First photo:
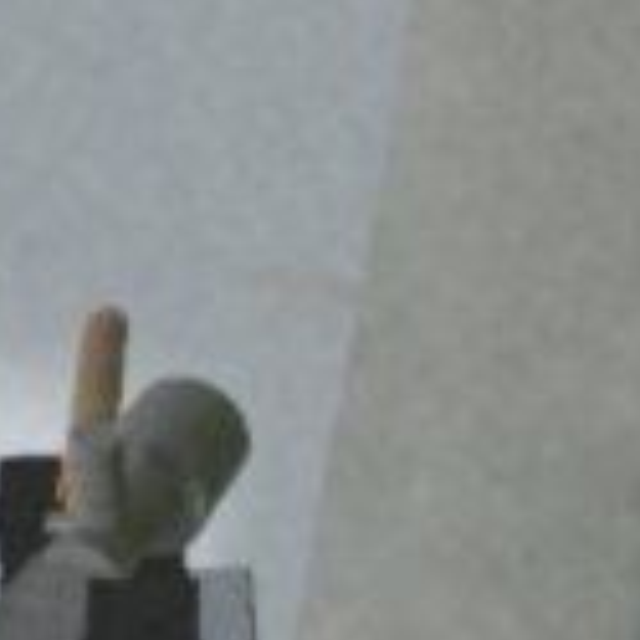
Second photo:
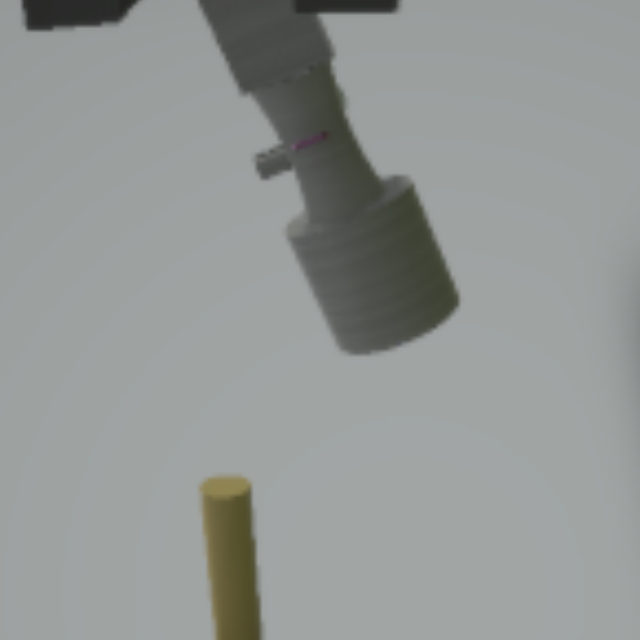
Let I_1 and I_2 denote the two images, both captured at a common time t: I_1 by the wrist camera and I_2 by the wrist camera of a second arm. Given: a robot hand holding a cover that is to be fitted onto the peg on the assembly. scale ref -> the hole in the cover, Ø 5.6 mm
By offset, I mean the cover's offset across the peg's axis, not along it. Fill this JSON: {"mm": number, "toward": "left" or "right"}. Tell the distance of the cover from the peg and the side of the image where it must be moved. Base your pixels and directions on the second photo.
{"mm": 19, "toward": "left"}

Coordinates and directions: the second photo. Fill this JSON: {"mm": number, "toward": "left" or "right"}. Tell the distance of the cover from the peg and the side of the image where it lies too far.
{"mm": 19, "toward": "right"}

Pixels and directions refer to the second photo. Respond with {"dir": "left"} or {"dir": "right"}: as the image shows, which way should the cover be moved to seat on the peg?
{"dir": "left"}

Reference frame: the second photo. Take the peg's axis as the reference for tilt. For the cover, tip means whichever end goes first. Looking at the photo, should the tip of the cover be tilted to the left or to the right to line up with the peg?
To the left.

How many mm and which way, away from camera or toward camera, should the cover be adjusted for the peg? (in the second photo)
25 mm toward the camera.
